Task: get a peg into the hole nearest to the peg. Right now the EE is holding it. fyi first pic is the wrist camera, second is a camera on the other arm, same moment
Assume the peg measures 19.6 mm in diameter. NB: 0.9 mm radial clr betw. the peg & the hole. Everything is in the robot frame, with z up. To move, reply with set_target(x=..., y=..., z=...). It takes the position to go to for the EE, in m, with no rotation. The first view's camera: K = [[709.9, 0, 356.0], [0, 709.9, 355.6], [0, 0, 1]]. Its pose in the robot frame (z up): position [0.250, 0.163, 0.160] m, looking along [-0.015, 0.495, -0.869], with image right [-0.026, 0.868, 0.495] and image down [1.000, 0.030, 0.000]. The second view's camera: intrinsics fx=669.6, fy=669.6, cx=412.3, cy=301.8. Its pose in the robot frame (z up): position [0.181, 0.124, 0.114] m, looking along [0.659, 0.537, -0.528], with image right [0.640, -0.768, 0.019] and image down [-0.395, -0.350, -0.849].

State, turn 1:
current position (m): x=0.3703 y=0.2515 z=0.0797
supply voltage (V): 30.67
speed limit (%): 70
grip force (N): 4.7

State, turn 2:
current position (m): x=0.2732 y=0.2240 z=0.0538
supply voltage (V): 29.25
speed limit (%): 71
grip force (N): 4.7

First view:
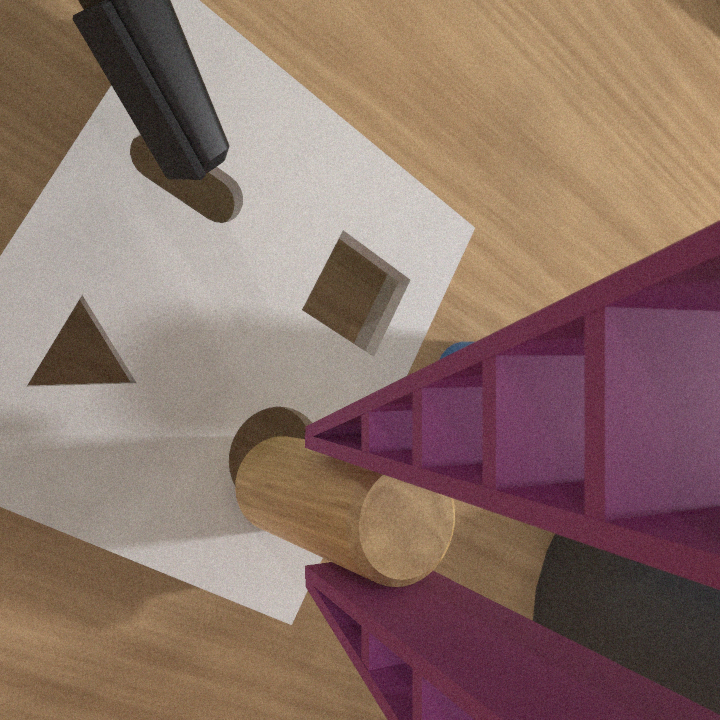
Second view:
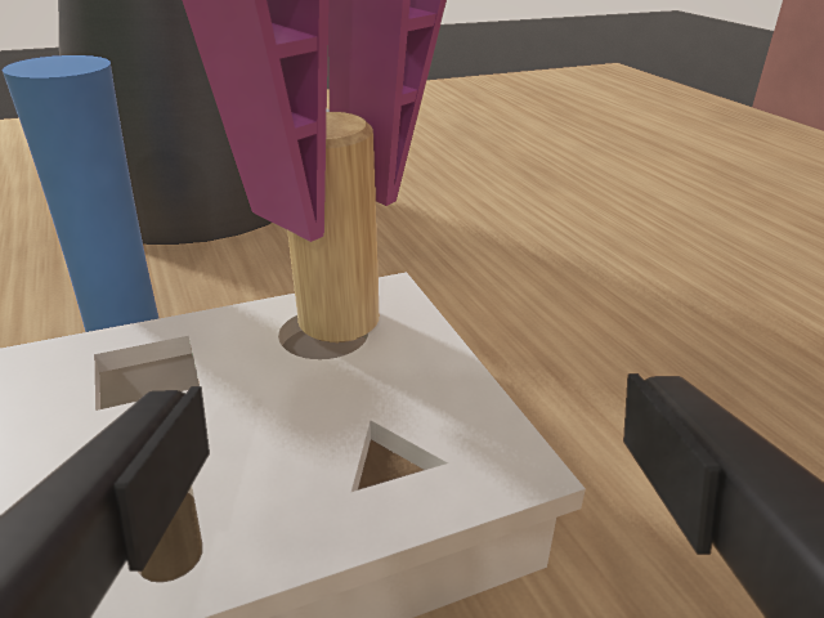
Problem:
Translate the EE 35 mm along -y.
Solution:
set_target(x=0.2732, y=0.1890, z=0.0538)
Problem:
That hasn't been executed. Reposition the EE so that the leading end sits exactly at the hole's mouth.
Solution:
set_target(x=0.2679, y=0.2240, z=0.0533)
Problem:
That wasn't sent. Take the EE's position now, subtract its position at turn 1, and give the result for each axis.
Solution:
x=-0.0971 y=-0.0275 z=-0.0259
